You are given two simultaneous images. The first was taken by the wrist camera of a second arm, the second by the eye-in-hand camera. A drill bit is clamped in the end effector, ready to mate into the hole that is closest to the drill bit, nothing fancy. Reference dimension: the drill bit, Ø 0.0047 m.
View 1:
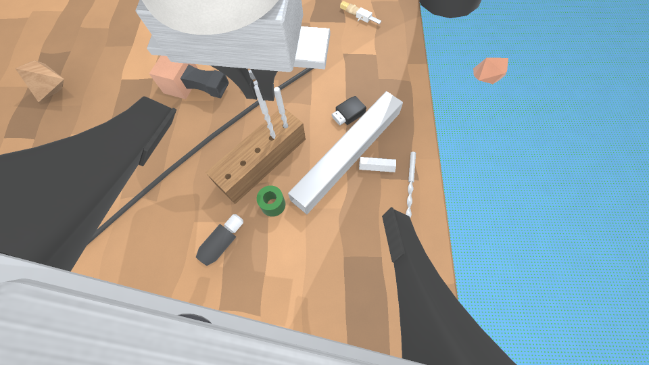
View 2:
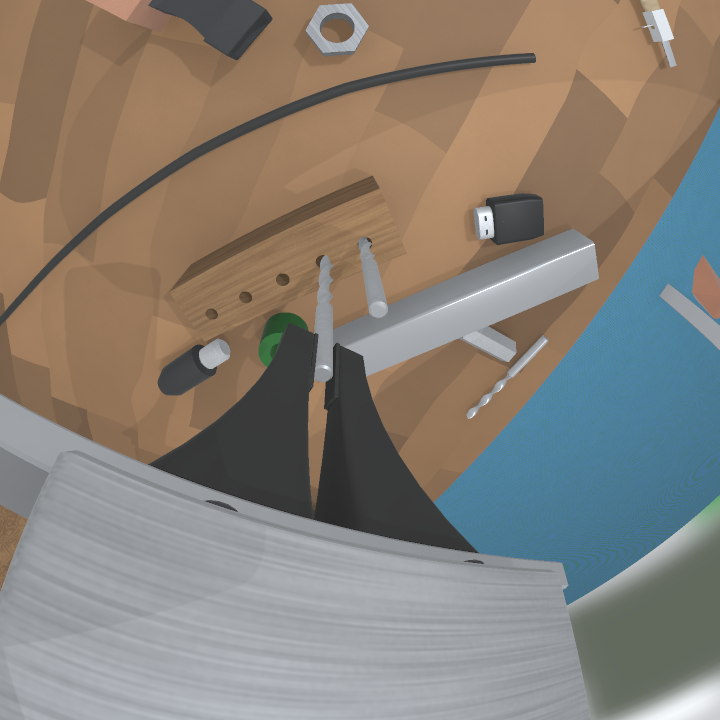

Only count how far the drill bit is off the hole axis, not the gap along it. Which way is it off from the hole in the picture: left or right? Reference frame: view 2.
Right
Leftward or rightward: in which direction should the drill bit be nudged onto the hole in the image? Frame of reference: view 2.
Leftward
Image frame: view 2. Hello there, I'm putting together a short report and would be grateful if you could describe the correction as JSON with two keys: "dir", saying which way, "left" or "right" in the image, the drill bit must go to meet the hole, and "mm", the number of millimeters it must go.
{"dir": "left", "mm": 1.5}
